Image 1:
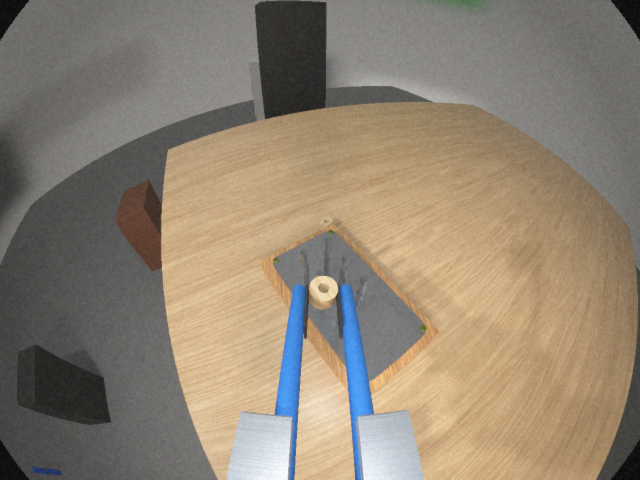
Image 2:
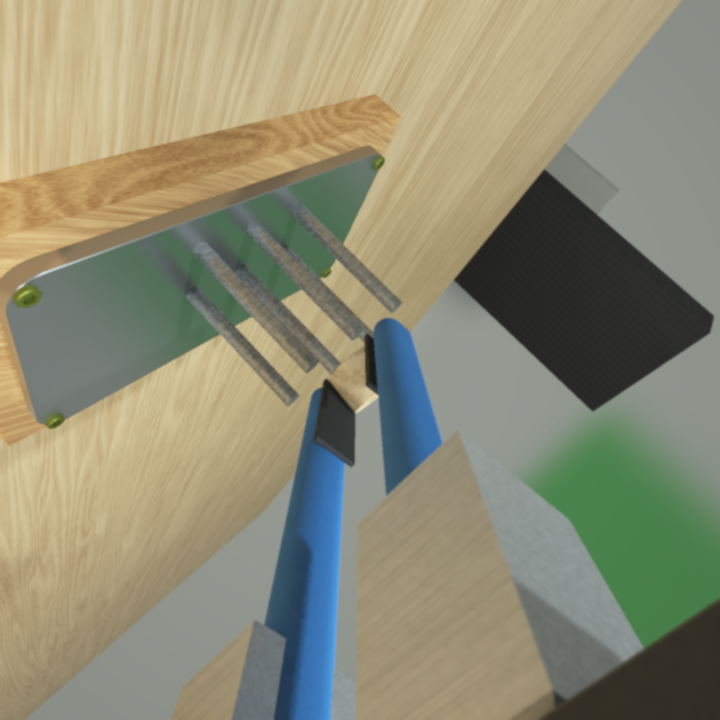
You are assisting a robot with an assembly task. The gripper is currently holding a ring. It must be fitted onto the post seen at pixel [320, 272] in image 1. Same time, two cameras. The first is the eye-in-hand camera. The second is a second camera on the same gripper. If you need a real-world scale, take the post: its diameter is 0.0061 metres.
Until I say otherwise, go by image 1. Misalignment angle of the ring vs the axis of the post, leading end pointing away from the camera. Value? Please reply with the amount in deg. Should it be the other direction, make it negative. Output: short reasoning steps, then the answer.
If it were straight, the ring would be seen about 27° from end-on
It's seen about 27° from end-on
Its rear end leans 27 - 27 = 0°
Final answer: 0
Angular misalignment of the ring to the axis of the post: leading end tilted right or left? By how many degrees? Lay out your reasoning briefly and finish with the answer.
Leading end at (321, 297)
10 mm back along its center line: (323, 290)
If it were straight, that would be at (321, 290)
The difference has a component of 1.4 px right
At about 1.59 px/mm, that's 1.4 / 1.59 = 0.9 mm
Its rear end leans asin(0.9 / 10) = 5° that way, so its leading end points left
Final answer: 5 degrees left
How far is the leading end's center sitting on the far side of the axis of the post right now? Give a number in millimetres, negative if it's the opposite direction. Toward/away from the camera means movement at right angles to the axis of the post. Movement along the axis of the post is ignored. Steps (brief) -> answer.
Image 1: leading end at (321, 297), post at (320, 272)
Image 2: leading end at (350, 361), post at (358, 334)
Let g be the gap along the axis, d the offset away from image 1's camera, and s the offset to the right in image 1
s ≈ 1.0 mm
In image 1 it looks -16.6 mm out along the axis: 0.55 g + 0.84 d = -16.6
In image 2 it looks 4.3 mm out along the axis: 0.98 g + 0.19 d + 0.05 s = 4.3
Solving: g = 9.4 mm, d = -25.9 mm
Final answer: -25.9
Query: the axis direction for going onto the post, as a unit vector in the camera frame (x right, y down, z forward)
[0.00, 0.66, 0.75]
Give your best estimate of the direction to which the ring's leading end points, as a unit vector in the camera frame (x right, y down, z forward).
[-0.09, 0.65, 0.76]
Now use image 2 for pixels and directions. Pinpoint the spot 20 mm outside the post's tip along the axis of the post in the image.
(397, 374)
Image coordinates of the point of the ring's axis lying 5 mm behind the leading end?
(361, 374)
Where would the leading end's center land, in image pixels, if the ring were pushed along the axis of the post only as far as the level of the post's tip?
(330, 340)
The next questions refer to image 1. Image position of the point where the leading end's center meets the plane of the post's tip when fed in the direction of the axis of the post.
(321, 303)
